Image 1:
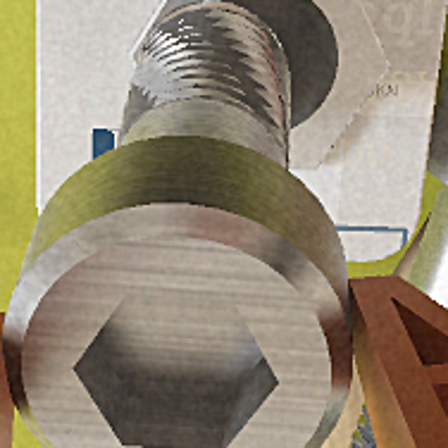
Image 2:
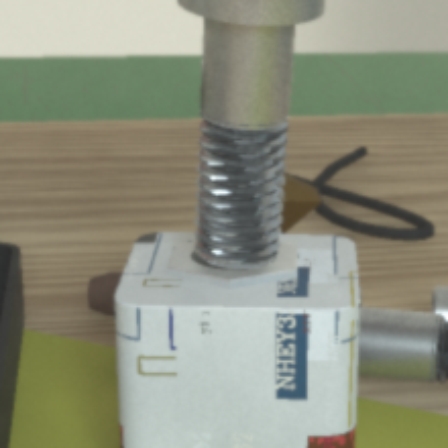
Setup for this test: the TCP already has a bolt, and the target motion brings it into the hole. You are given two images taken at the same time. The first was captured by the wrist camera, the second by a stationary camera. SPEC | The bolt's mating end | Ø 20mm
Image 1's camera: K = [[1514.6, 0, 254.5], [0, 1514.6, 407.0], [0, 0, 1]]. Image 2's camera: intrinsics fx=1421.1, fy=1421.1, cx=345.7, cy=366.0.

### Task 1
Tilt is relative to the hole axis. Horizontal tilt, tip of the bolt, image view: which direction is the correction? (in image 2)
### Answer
Right

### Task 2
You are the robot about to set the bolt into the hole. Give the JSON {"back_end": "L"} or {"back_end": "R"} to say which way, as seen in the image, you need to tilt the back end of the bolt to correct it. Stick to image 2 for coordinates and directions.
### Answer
{"back_end": "L"}

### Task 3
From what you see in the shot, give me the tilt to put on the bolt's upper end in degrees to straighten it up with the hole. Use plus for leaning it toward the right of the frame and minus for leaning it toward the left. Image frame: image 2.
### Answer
-3°

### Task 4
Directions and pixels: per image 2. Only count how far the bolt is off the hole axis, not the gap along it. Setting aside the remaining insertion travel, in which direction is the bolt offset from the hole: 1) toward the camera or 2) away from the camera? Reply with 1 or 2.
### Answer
1

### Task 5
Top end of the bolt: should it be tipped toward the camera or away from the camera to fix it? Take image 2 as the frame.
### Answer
away

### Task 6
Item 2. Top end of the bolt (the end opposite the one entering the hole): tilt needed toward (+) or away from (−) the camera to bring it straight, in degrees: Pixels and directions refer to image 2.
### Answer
-6°

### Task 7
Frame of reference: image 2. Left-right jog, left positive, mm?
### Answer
0.6 mm
